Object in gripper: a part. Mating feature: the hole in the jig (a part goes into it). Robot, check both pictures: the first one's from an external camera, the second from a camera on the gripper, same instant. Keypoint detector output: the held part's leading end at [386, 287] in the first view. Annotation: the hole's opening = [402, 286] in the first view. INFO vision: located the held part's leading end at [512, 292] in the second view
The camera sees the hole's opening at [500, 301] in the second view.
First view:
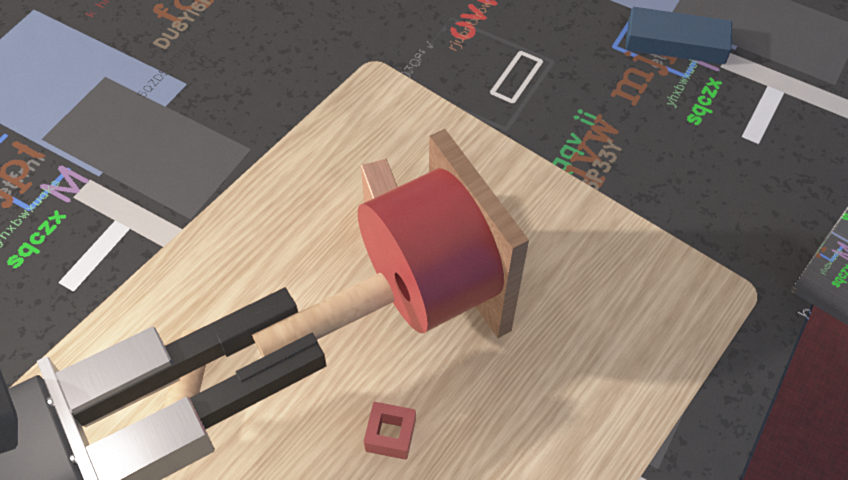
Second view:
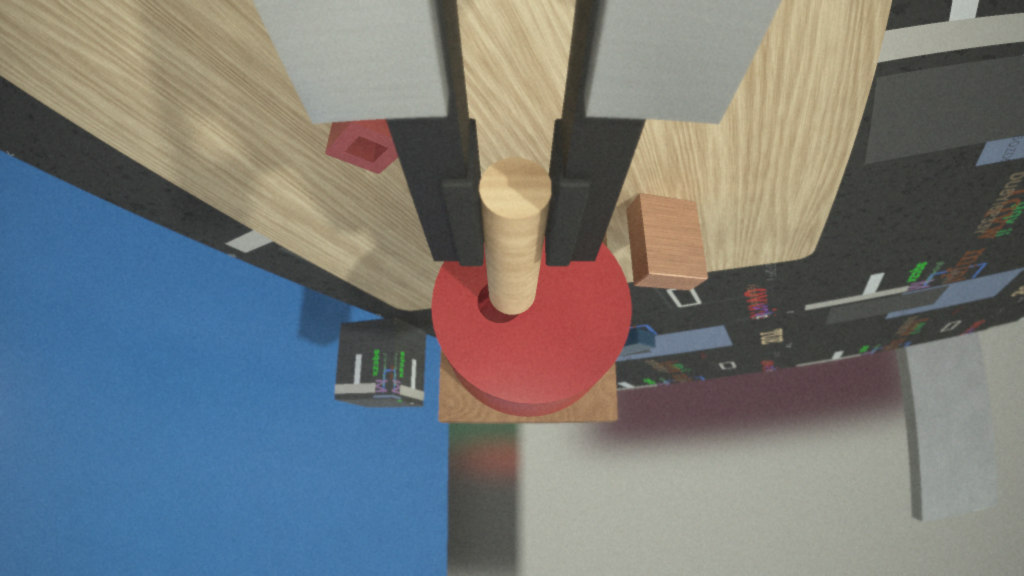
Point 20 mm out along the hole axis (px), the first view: [370, 302]
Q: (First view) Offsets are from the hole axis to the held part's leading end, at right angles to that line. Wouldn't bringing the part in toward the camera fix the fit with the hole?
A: Yes
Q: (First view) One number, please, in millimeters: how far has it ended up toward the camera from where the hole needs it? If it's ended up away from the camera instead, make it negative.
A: -3.1 mm
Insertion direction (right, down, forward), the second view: [-0.01, 0.35, 0.94]
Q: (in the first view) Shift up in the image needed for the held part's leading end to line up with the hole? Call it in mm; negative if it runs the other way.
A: -3.7
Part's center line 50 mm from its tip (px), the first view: [305, 327]
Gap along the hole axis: 7.4 mm
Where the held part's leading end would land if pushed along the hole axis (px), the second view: [512, 298]
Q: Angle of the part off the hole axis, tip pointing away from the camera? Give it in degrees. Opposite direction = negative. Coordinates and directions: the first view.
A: 0
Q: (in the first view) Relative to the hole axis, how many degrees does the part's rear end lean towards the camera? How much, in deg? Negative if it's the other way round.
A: 0
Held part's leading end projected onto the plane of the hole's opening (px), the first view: [398, 281]
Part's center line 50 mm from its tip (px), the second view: [514, 234]
